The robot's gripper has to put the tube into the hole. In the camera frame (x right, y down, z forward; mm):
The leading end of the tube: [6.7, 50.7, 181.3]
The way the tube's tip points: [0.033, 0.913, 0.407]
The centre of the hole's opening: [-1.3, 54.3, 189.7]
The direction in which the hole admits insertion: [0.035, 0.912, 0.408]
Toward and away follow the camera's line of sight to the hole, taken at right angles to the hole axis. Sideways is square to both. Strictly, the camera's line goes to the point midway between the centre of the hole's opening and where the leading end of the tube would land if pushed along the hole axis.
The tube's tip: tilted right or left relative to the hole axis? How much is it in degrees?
0°
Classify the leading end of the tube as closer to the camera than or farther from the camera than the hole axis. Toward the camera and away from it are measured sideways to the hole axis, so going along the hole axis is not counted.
Closer
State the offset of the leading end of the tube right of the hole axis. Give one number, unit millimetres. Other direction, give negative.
8.2
